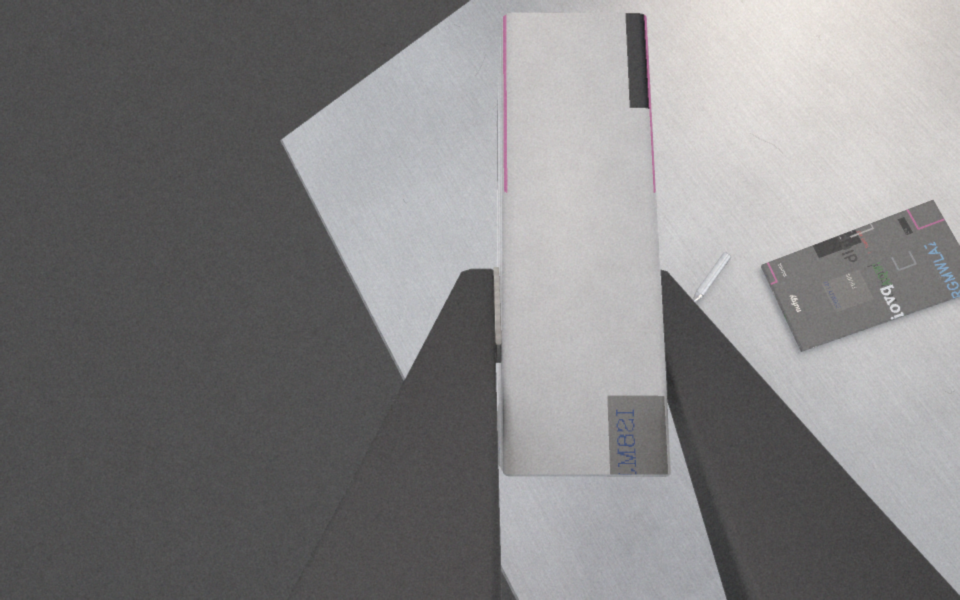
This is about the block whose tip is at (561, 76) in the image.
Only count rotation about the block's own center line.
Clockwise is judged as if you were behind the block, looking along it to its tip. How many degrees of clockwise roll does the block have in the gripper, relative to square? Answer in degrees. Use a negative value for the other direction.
0
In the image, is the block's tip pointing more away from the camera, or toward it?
away
